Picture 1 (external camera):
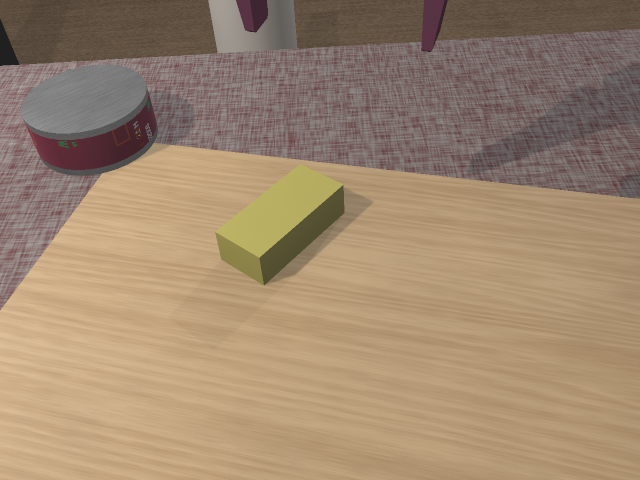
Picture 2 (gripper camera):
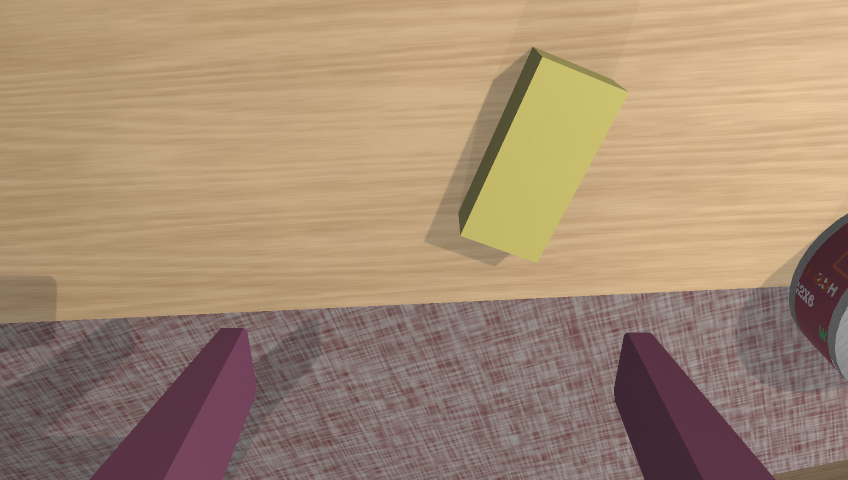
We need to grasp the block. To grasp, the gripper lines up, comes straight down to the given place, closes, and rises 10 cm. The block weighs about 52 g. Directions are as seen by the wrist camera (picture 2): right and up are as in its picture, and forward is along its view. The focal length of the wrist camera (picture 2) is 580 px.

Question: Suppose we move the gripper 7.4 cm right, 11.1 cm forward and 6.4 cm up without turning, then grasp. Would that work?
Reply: No.
